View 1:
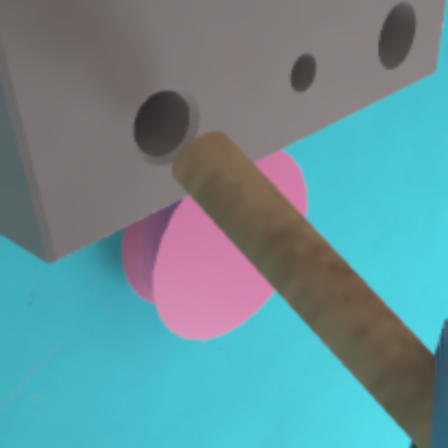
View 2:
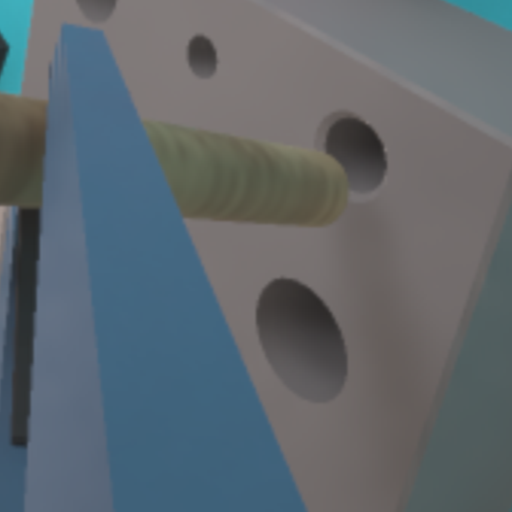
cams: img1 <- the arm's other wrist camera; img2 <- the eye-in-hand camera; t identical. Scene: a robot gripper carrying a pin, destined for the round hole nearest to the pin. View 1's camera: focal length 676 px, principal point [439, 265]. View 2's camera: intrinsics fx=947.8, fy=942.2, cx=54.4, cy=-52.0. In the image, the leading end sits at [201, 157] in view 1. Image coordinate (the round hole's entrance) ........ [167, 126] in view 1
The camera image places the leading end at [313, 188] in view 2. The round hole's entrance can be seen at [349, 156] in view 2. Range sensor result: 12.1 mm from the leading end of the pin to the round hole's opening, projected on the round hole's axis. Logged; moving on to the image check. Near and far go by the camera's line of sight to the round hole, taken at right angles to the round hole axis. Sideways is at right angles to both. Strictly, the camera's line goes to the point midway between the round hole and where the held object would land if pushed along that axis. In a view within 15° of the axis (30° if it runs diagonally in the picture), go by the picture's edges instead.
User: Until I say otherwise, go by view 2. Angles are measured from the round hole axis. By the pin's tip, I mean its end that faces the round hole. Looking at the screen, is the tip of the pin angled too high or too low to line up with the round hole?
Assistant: Too low

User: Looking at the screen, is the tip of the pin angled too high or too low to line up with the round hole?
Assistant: Too low

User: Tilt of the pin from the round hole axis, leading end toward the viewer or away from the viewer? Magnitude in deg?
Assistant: away, 19°

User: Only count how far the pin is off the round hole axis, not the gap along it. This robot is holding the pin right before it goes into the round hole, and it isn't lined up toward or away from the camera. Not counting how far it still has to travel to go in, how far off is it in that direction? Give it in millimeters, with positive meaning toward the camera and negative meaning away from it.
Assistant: +2.7 mm

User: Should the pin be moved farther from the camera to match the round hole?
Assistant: Yes

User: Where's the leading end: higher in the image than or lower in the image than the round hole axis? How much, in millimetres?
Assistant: lower, 3.1 mm
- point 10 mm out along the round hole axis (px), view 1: [210, 146]
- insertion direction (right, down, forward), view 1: [-0.85, -0.40, 0.34]
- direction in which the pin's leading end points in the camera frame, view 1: [-0.69, -0.70, 0.17]
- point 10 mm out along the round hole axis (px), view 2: [304, 168]
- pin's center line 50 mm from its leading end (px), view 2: [86, 159]
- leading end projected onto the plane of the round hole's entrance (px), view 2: [369, 172]
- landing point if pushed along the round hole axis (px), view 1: [147, 131]
